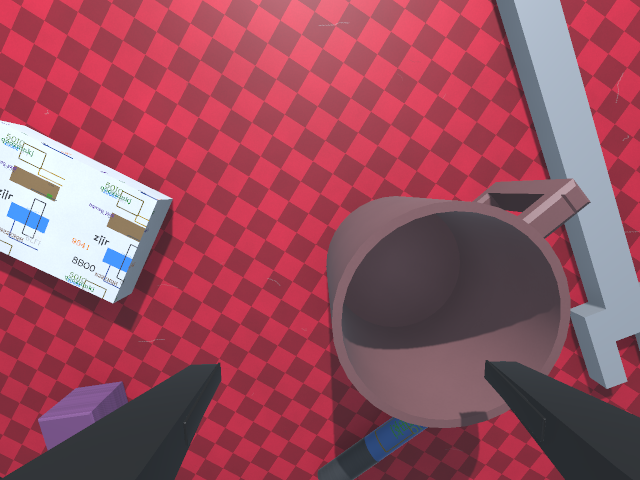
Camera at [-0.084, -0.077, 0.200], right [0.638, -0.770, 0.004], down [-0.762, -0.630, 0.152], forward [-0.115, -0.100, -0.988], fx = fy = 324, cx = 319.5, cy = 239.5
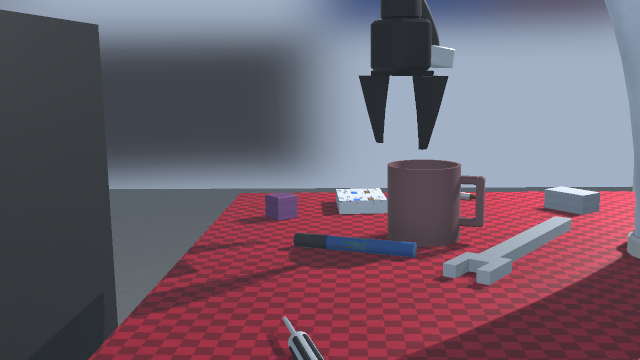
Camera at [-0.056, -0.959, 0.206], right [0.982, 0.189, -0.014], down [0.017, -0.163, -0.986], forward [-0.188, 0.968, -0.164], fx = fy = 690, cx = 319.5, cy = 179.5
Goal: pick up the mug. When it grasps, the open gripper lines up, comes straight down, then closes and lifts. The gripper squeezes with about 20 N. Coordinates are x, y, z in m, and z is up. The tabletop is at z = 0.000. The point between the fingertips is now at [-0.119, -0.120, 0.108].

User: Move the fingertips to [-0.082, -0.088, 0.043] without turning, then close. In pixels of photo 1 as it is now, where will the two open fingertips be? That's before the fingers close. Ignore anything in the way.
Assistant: [253, 202] and [422, 200]

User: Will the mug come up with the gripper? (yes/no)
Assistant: no
